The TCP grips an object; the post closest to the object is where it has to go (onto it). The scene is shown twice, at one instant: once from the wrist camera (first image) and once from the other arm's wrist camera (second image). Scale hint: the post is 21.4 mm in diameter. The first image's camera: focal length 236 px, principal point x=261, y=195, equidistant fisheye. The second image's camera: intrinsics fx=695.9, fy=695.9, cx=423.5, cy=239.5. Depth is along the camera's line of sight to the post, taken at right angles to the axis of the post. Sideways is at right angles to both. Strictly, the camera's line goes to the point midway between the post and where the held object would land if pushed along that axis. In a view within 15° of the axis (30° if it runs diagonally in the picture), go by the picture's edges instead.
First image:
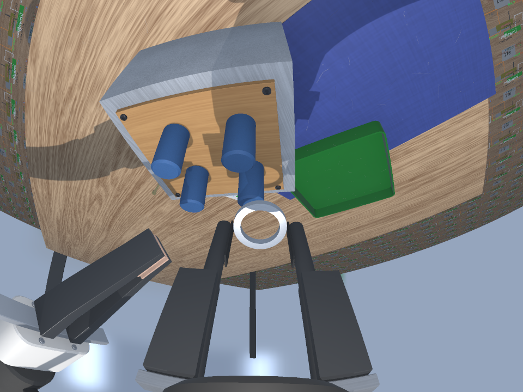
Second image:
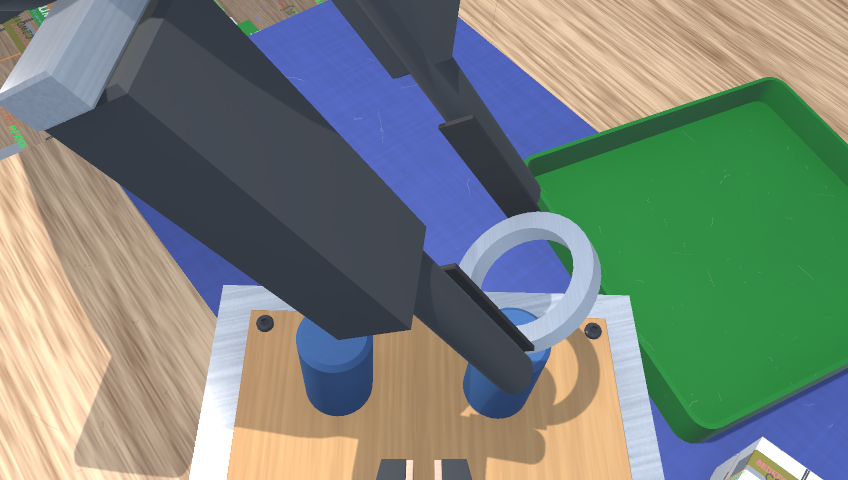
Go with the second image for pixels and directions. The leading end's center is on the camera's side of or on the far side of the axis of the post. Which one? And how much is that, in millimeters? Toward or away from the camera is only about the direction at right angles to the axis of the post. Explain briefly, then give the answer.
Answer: The second image: leading end at x=528, y=286, post at x=514, y=338
The first image: leading end at x=260, y=223, post at x=250, y=203
Let g be the gap along the axis, d the offset away from the second image's camera, and s the offset to the right in the second image
s ≈ -1.6 mm
In the second image it looks 14.2 mm out along the axis: 0.46 g + 0.89 d + 0.01 s = 14.2
In the first image it looks 14.9 mm out along the axis: 0.87 g + 0.12 d + 0.48 s = 14.9
Solving: g = 17.0 mm, d = 7.2 mm
Answer: 7.2 mm to the far side
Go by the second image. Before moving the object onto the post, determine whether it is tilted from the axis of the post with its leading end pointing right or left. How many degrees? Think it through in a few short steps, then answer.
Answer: Leading end at x=528, y=286
10 mm back along its center line: x=513, y=268
If it were straight, that would be at x=536, y=267
The difference has a component of 21.0 px left
At about 3.95 px/mm, that's 21.0 / 3.95 = 5.3 mm
Its rear end leans asin(5.3 / 10) = 32° that way, so its leading end points right
Answer: 32° right
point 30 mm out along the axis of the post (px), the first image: x=250, y=239
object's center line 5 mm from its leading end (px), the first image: x=260, y=227
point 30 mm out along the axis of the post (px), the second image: x=535, y=285
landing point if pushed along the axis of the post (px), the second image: x=517, y=315
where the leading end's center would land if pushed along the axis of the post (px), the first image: x=260, y=204
